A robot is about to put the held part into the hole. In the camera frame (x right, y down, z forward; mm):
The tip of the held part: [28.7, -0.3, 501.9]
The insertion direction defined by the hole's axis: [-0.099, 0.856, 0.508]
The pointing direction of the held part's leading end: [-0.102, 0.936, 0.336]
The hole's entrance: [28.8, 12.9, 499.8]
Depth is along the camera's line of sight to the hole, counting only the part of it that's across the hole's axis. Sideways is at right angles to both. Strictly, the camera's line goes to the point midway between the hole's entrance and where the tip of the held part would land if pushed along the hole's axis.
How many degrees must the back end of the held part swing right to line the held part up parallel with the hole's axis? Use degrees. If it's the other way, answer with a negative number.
1
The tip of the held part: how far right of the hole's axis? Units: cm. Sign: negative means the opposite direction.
-0.2
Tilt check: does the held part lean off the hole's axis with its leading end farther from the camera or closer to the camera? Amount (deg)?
11° closer
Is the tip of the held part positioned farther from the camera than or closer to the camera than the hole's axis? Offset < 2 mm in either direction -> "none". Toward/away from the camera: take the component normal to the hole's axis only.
Farther
